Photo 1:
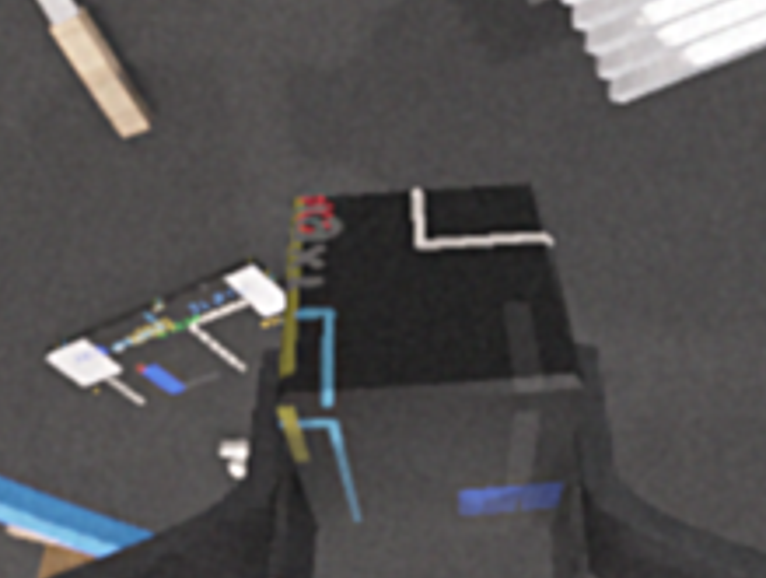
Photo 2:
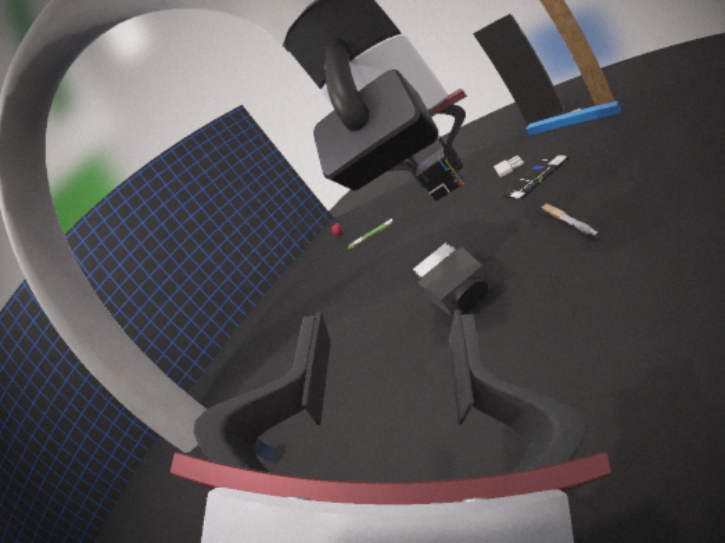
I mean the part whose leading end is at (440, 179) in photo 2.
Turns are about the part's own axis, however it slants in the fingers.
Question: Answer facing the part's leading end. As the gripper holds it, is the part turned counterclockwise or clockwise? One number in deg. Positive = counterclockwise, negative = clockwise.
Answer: +3.9
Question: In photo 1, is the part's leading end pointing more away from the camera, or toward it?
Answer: toward
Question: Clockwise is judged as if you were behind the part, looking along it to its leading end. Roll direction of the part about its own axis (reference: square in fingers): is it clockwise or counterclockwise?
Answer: clockwise
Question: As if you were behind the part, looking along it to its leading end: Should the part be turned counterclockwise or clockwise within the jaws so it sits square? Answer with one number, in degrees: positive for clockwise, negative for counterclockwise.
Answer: -3.9
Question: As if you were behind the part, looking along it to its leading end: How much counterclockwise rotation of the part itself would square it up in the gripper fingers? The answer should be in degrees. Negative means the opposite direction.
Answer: +3.9
